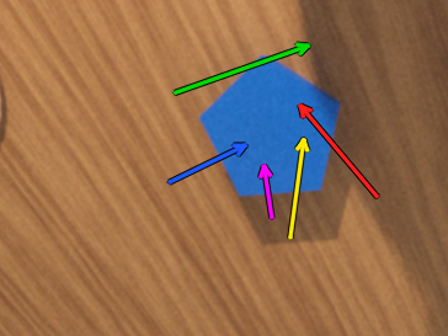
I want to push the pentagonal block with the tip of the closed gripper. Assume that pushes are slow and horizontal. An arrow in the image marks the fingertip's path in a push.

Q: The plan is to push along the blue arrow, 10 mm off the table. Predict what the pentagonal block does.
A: It slides along with almost no turn.
